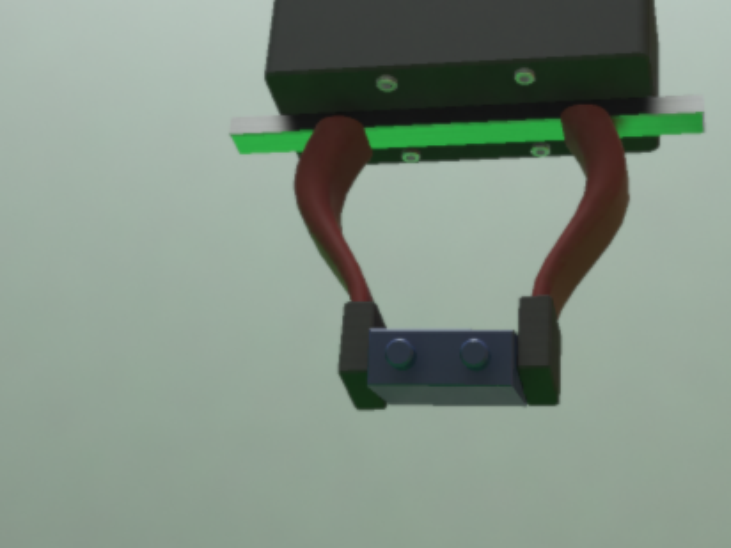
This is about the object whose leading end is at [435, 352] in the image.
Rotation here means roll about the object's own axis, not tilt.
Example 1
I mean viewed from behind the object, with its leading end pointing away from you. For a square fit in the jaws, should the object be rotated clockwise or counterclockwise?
Clockwise
